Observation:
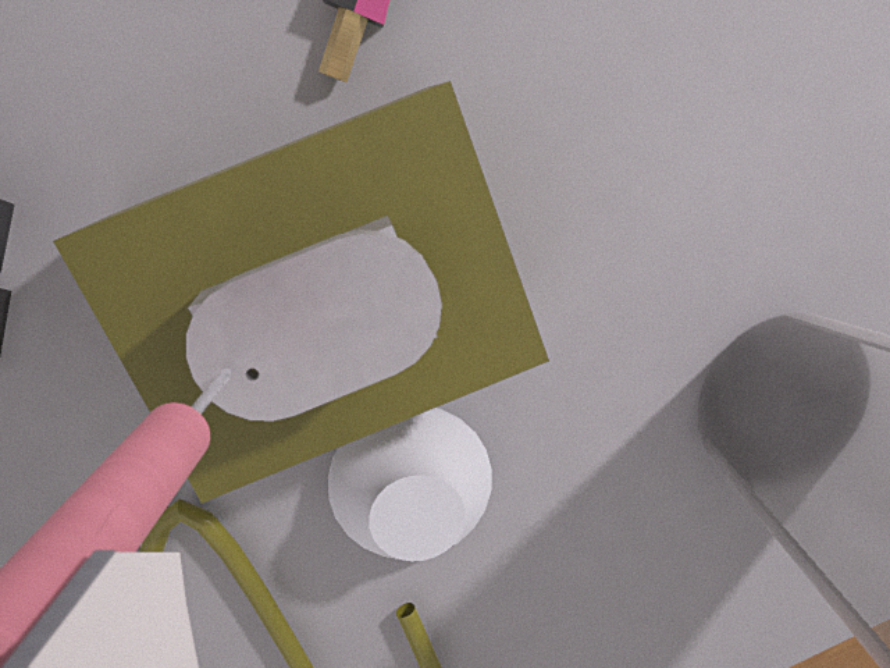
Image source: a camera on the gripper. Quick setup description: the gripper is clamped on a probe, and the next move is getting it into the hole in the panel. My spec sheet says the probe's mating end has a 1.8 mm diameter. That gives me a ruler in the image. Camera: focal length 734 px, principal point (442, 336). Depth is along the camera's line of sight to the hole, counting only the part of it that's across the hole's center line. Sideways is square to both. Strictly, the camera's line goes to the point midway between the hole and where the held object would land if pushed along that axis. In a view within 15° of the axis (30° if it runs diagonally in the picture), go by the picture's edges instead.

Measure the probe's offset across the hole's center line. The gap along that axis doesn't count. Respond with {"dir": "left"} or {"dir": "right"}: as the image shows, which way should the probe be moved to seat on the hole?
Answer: {"dir": "right"}
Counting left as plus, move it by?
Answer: -4 mm
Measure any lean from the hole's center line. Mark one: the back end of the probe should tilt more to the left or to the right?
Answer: right
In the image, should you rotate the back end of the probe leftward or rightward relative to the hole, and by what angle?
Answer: Rightward, 7°
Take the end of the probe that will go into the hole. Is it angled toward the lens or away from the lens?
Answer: Toward the lens
